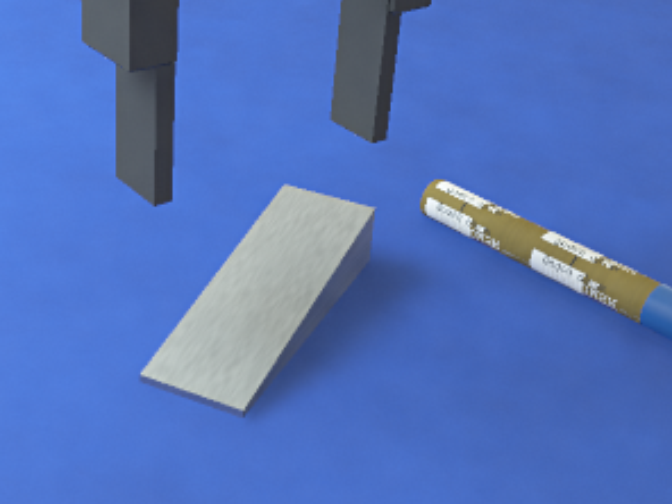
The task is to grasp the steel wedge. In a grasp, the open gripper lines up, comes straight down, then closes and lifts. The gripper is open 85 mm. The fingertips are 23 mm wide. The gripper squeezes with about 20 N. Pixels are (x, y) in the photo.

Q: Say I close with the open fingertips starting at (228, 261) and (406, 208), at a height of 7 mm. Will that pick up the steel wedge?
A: No.
